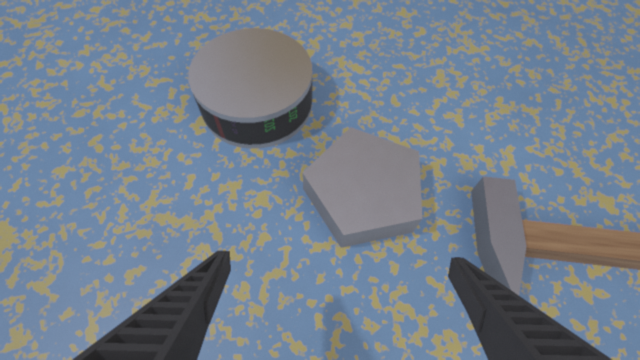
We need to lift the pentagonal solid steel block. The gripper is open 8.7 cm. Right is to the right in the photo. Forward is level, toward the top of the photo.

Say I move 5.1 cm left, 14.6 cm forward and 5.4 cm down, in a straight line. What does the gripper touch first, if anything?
The can
